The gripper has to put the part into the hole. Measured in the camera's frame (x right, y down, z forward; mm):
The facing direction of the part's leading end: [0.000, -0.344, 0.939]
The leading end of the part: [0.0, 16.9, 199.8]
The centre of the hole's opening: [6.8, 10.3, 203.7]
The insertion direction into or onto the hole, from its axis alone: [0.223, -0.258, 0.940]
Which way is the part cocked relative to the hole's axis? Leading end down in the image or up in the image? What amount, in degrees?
5° up
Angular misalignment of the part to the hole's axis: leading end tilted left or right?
Left
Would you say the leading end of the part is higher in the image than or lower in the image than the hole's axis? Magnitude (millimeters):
5 mm lower
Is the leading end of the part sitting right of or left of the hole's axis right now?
Left
